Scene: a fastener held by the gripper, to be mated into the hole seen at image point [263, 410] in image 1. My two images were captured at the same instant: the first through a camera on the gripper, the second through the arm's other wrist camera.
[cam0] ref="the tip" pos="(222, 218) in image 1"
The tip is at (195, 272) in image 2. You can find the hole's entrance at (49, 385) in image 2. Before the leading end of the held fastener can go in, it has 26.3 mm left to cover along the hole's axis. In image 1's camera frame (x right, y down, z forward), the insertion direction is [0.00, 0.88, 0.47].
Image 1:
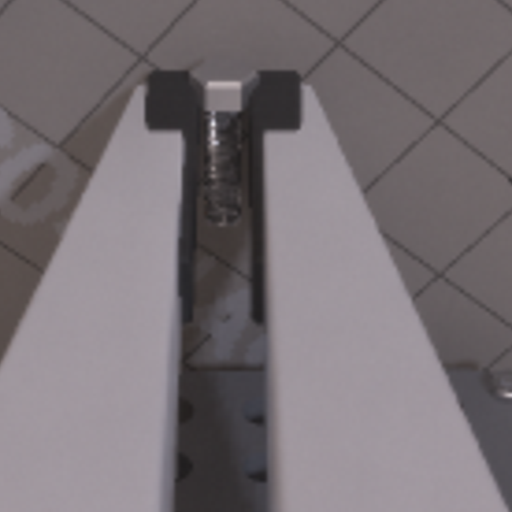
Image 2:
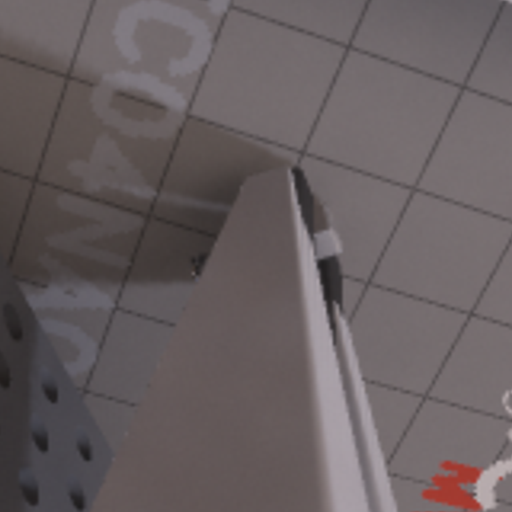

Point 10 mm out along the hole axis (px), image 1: (264, 356)
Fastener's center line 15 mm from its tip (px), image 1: (223, 120)
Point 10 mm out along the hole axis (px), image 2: (107, 367)
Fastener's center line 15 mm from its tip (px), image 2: (288, 242)
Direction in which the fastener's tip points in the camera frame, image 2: [-0.94, 0.32, 0.09]
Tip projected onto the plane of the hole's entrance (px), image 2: (41, 320)
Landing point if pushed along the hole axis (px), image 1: (223, 366)
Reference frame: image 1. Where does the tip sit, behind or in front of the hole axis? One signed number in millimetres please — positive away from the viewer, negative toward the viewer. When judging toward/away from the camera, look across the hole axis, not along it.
10
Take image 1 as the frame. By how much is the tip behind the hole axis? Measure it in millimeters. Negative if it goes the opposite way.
10
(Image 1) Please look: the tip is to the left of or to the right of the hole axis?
Left
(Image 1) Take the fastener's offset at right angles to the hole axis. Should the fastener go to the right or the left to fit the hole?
It should go to the right.
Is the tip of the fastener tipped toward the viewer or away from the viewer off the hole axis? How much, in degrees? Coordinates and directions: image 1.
Toward, 2°
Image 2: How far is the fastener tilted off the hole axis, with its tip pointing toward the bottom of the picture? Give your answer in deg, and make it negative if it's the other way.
1
